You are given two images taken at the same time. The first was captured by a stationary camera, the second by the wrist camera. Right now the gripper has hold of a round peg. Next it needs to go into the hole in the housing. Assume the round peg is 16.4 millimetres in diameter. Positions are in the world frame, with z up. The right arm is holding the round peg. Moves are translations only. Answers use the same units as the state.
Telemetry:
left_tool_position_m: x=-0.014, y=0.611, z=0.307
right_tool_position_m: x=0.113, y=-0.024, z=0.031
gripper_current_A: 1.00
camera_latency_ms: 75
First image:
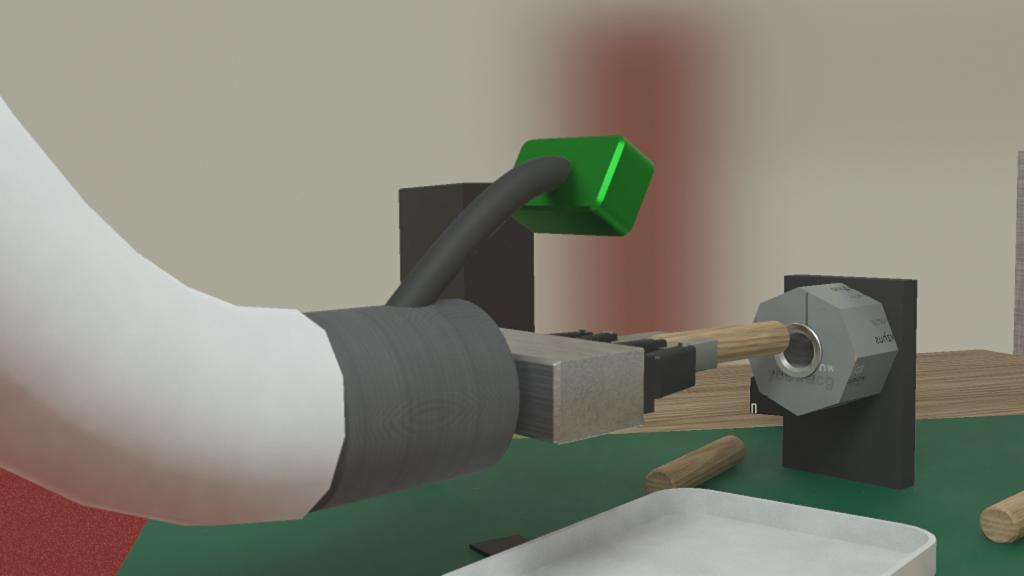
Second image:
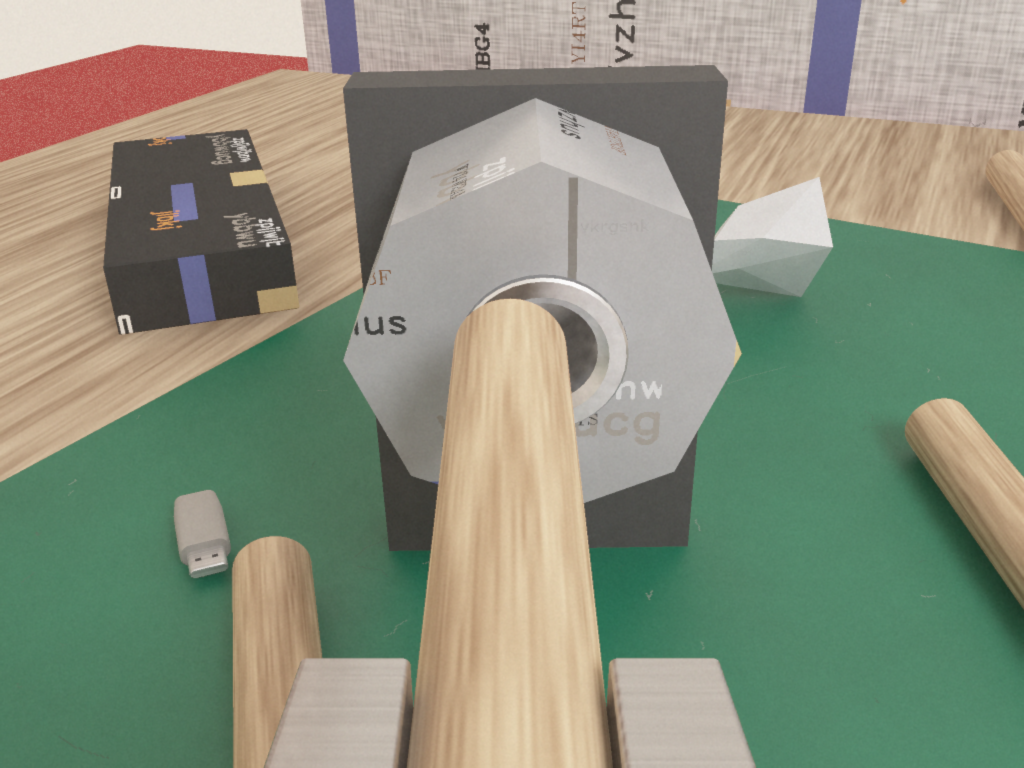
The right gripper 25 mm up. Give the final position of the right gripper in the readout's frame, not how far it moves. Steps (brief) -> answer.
Now at x=0.113, y=-0.024, z=0.031
Move by x=0.000, y=0.000, z=0.025
x: 0.113 + 0.000 = 0.113
y: -0.024 + 0.000 = -0.024
z: 0.031 + 0.025 = 0.056
So: x=0.113, y=-0.024, z=0.056
